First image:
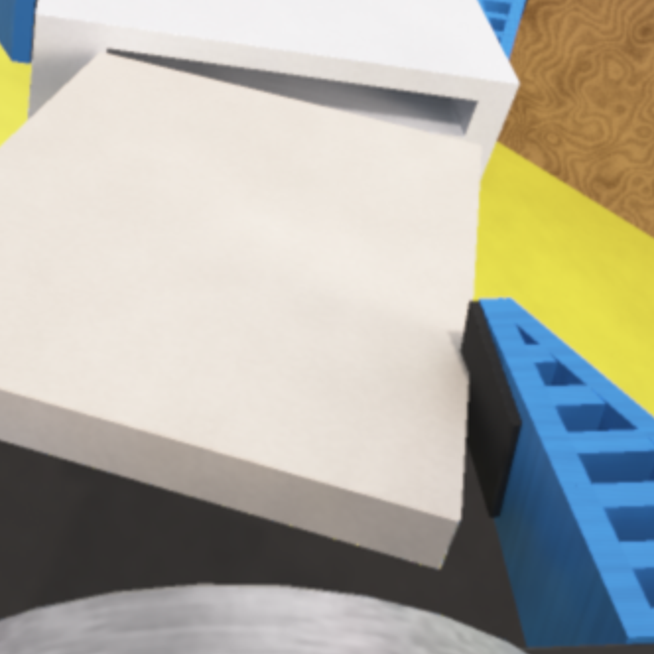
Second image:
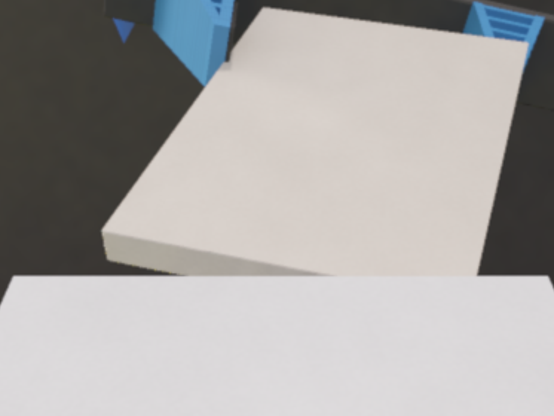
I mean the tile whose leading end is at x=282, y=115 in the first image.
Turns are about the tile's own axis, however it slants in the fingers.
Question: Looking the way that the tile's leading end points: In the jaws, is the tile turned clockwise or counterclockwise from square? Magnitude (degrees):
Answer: Clockwise, 12°
